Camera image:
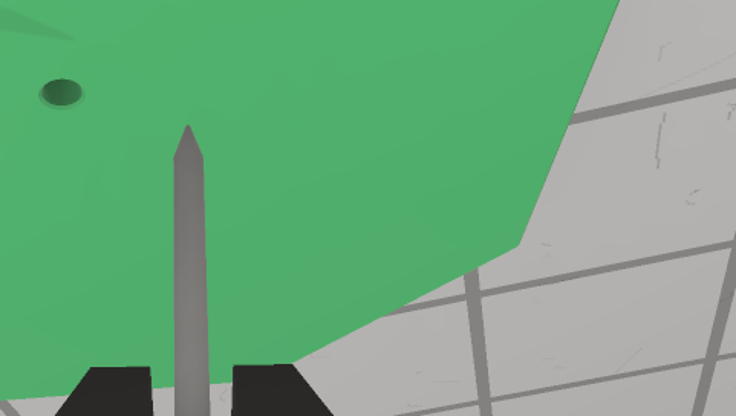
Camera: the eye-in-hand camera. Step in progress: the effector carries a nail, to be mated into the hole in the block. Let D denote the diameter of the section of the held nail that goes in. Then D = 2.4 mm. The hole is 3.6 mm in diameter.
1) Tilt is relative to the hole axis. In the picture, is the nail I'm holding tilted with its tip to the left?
No
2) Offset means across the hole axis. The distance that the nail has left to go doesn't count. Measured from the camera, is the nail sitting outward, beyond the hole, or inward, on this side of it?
Inward
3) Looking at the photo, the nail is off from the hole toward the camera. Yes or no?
Yes
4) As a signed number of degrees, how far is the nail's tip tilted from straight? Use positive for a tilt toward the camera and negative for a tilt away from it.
-5°
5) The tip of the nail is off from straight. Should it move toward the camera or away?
toward
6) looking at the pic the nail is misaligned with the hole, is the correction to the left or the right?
to the left
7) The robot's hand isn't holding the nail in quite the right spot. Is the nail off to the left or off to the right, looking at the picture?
It's off to the right.
